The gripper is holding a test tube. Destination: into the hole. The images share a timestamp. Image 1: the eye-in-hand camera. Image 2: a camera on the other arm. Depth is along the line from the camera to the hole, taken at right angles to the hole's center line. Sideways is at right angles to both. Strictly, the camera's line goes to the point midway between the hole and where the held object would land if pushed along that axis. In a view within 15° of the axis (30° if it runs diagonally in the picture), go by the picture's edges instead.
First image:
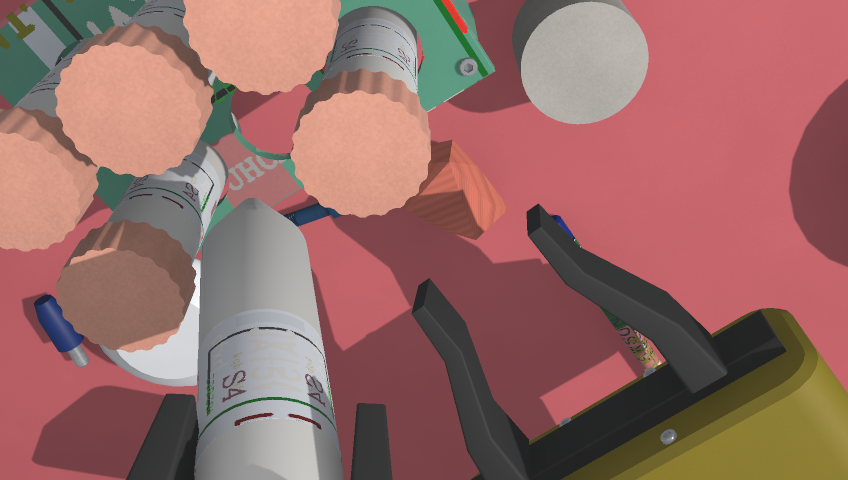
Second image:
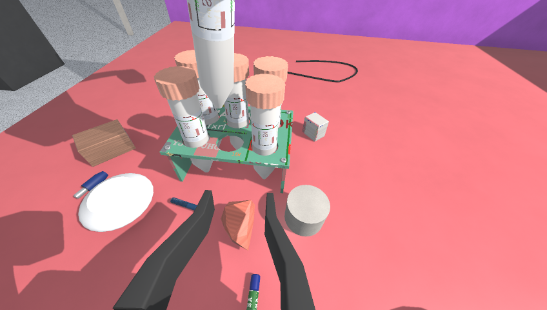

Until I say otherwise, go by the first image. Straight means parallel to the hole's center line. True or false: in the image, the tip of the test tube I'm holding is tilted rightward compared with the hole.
False

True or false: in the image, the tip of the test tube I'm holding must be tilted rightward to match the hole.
True

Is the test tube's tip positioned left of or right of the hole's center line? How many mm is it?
Right, 1.9 mm

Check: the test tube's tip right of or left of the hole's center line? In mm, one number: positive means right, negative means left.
1.9

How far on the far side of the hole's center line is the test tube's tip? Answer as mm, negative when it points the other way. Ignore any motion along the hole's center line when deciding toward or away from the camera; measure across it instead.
5.0

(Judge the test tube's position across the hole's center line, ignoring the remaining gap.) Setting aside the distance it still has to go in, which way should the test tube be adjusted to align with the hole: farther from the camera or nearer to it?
Nearer

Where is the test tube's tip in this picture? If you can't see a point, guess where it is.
(251, 208)

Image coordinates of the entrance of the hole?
(275, 117)

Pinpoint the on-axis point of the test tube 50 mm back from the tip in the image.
(260, 334)

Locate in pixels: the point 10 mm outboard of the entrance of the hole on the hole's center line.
(270, 132)

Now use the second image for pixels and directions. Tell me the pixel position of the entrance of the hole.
(230, 141)

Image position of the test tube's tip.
(218, 105)

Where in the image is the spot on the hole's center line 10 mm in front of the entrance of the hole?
(228, 134)

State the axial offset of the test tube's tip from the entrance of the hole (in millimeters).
43.6 mm

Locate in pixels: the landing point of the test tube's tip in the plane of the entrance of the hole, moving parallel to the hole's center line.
(225, 144)

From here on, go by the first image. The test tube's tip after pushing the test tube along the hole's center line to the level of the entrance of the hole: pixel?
(276, 134)
